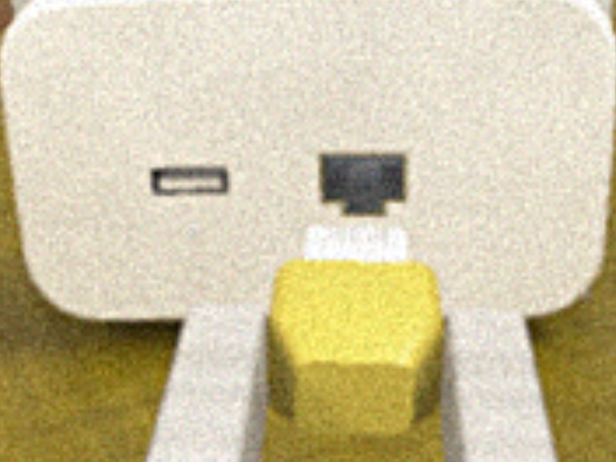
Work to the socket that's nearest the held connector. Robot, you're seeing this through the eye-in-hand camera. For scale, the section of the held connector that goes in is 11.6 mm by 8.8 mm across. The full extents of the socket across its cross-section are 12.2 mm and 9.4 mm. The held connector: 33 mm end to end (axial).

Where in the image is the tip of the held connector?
(356, 251)

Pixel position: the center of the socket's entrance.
(363, 177)

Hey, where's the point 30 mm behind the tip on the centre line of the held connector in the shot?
(354, 384)

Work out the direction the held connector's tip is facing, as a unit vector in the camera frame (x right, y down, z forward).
[0.02, -0.52, 0.85]

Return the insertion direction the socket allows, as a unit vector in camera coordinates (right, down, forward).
[0.03, -0.51, 0.86]

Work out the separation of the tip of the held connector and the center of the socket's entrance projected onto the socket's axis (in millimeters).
37.4 mm

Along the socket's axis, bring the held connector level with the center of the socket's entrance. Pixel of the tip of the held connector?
(358, 145)

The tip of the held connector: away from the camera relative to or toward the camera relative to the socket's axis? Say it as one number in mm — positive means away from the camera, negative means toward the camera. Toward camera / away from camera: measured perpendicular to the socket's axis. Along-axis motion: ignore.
-5.3

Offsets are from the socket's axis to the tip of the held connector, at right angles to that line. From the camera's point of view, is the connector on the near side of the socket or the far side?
The near side.

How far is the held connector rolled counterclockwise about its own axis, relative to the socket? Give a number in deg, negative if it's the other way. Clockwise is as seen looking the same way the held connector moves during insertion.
-2
